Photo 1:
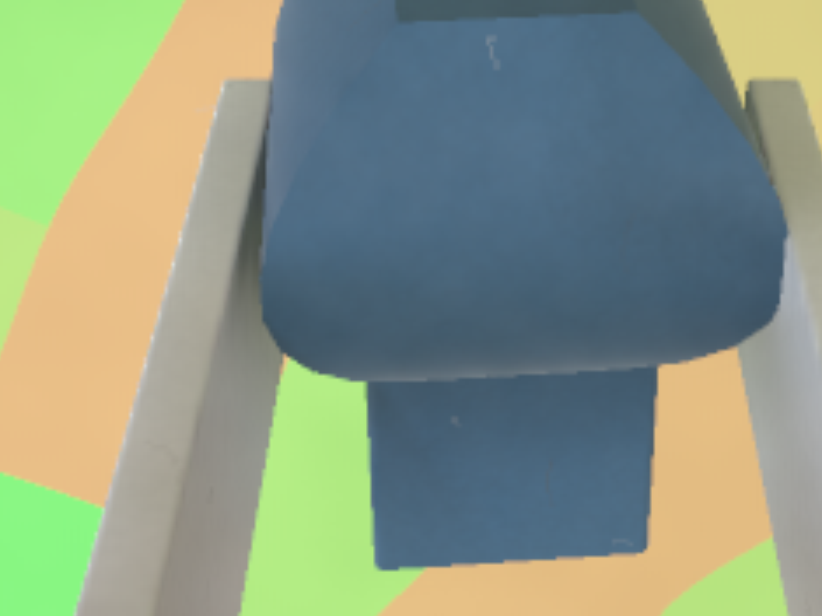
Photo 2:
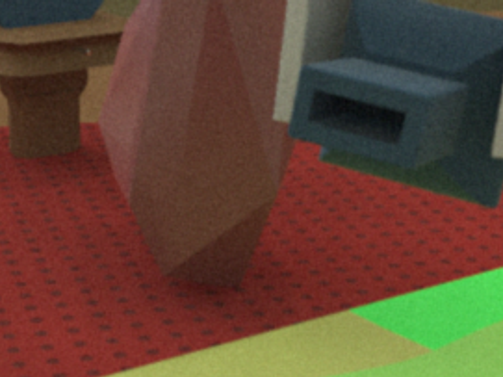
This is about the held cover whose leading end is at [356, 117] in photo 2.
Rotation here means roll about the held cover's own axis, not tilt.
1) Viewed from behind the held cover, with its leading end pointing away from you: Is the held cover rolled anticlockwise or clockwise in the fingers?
Anticlockwise

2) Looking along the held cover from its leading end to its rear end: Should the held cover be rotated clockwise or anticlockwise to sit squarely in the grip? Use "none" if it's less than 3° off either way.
Anticlockwise

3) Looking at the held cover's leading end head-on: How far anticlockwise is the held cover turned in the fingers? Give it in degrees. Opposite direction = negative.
-5

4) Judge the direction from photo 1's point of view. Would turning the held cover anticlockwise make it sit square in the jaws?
No
